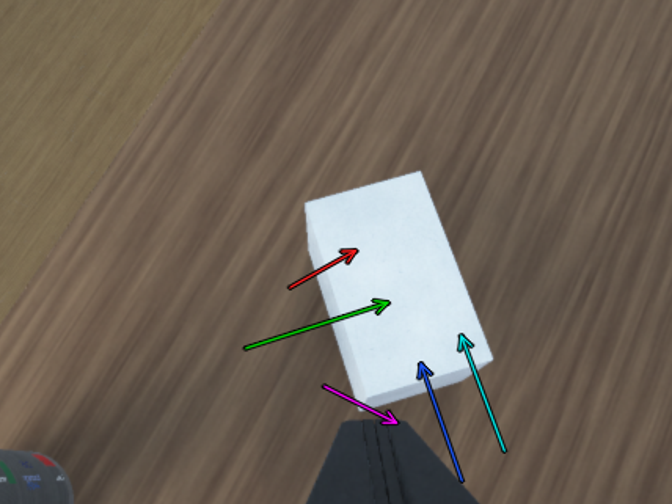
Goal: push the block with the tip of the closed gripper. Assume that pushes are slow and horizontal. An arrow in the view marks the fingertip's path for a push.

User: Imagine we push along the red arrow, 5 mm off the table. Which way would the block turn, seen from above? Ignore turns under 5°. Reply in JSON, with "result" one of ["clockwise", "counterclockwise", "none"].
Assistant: {"result": "clockwise"}
